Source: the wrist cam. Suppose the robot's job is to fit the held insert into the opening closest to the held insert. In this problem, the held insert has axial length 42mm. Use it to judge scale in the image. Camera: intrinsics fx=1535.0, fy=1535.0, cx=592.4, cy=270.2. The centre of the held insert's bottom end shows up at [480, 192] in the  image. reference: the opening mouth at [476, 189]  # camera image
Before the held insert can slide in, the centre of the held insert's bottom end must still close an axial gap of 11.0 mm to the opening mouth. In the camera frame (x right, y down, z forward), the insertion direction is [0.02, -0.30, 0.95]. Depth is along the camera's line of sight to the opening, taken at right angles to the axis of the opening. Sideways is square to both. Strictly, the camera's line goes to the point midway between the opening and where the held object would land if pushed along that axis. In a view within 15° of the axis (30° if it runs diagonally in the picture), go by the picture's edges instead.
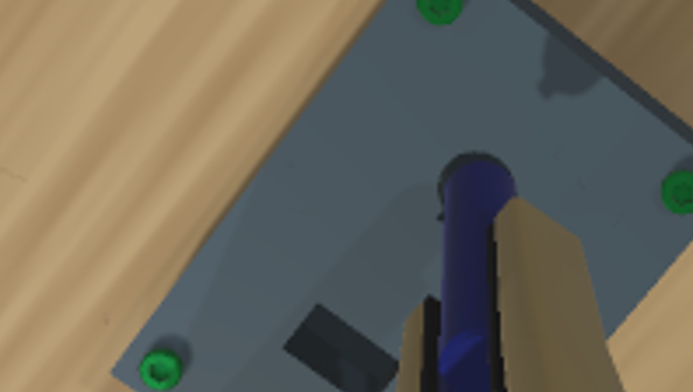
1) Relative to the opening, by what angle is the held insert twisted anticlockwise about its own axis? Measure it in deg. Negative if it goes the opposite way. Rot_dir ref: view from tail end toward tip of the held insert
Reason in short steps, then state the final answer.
Across its tip, its midline runs from [456, 175] to [504, 209]
Matched to the opening, that would run from [455, 175] to [505, 208]
So it's rolled about 1° clockwise
So: -1
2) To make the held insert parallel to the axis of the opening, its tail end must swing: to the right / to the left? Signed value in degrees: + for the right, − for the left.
-9
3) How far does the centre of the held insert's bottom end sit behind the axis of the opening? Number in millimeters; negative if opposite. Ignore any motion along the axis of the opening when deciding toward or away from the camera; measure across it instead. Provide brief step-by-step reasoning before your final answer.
Tip at [480, 192], opening at [476, 189]
Gap along the axis ≈ 11.0 mm
Pushed straight in, it lands at [488, 171]
Its miss has a component of 21.1 px toward the viewer
Scale that way ≈ 7.24 px/mm
Offset = 21.1 / 7.24 = 2.9 mm
So: -2.9
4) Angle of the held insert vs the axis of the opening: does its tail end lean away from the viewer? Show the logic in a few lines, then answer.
Tip at [480, 192]
30 mm back along its center line: [482, 312]
If it were straight, that would be at [455, 263]
The difference has a component of 38.2 px away from the viewer
At about 8.71 px/mm, that's 38.2 / 8.71 = 4.4 mm
Its tail end leans asin(4.4 / 30) = 8° that way, so its tip points toward the viewer
So: Yes
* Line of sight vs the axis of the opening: 16°
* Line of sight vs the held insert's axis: 26°
